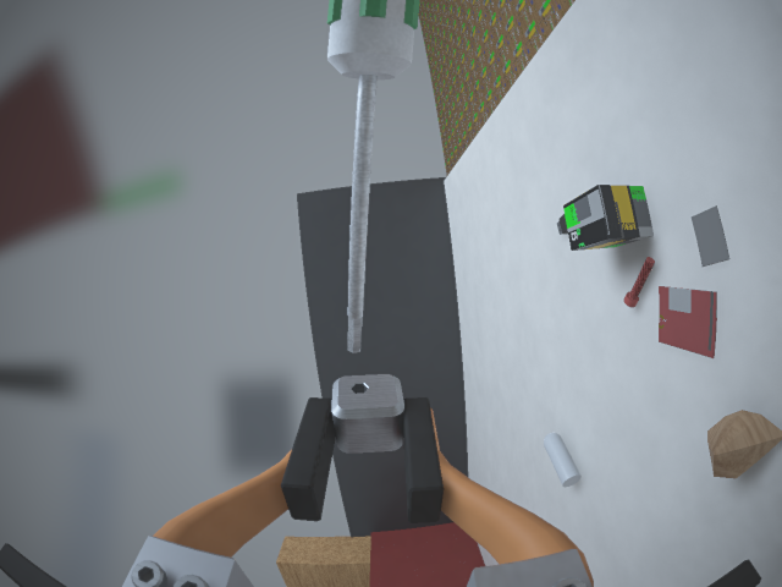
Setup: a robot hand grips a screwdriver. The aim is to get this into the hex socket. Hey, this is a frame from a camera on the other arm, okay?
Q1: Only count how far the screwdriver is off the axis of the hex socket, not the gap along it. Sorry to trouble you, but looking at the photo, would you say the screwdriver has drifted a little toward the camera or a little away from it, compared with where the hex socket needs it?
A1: away

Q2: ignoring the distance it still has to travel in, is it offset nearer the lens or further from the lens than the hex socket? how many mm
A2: further from the lens, 1.2 mm

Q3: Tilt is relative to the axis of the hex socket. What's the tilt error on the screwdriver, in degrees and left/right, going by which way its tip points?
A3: 4° left

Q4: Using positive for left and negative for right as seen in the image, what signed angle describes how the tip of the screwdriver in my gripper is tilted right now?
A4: 4°

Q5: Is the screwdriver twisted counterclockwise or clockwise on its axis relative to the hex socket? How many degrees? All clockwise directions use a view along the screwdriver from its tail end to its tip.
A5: Can't tell exactly from this view: somewhere between 10° counterclockwise and 43° counterclockwise. I'd look again from closer, or from another side.
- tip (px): [354, 349]
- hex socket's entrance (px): [359, 387]
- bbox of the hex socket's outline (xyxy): [351, 383, 367, 392]
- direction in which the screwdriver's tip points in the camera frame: [-0.08, 0.89, 0.44]

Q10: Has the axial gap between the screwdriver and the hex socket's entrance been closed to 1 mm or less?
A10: no
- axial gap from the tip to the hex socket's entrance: 11.8 mm
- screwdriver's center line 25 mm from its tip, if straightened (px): [348, 254]
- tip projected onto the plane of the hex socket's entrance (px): [357, 385]
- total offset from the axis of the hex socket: 1.3 mm
